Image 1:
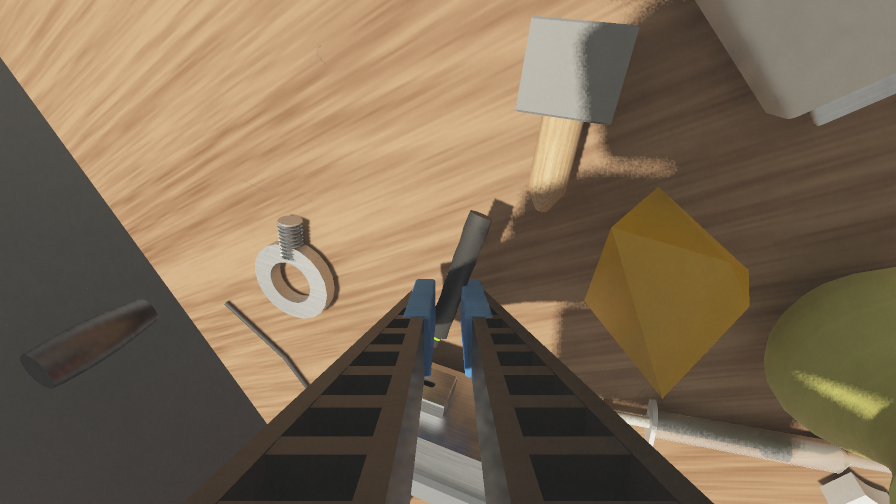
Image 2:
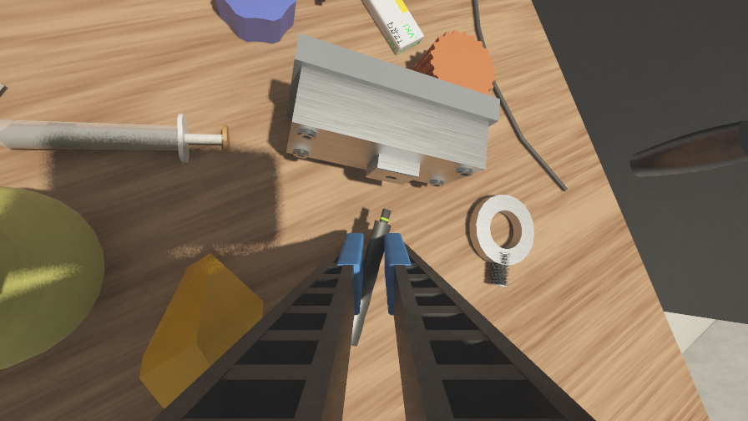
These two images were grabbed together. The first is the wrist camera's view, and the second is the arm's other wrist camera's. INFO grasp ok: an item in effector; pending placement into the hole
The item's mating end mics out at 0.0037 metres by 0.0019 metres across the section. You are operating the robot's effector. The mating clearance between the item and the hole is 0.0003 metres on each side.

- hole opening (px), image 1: (429, 383)
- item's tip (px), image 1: (432, 345)
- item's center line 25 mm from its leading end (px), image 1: (452, 291)
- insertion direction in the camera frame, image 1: [-0.12, 0.87, 0.48]
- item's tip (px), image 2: (387, 209)
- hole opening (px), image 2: (391, 177)
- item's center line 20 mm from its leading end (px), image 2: (373, 257)
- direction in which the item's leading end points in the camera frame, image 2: [0.28, -0.94, 0.21]
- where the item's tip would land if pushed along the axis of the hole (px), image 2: (390, 182)
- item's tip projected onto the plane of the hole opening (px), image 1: (429, 369)
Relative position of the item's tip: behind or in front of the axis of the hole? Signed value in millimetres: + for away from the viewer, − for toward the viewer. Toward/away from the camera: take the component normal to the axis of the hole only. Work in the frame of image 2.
6.7
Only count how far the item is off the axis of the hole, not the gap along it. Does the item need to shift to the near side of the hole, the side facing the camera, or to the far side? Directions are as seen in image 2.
near
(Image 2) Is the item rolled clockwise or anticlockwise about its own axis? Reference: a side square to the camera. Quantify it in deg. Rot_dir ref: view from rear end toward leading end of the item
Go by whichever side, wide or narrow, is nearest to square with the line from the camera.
Unclear from this view: probably between 65 deg clockwise and 13 deg clockwise. A closer look or another angle would help.
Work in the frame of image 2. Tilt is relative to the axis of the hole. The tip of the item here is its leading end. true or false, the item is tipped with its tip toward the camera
false
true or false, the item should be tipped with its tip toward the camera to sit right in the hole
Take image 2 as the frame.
true
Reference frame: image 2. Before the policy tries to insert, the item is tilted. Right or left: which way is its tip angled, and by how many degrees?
Right, 9 degrees
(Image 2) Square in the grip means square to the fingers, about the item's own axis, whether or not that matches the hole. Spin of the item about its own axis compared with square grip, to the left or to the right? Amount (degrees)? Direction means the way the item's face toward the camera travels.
Can't tell exactly from this view: somewhere between 15 deg right and 44 deg right. I'd look again from closer, or from another side.
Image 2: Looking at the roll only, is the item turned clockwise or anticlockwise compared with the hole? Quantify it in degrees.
Unclear from this view: somewhere between 9 deg clockwise and 20 deg anticlockwise. A closer look or another angle would help.
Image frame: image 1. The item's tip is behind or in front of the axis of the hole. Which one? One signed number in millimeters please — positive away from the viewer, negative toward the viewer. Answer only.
6.7
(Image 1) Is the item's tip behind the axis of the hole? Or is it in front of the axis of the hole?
behind
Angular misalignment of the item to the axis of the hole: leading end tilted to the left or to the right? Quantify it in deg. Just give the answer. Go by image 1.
9 deg left
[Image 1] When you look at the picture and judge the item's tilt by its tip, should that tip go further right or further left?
The tip should go further right.
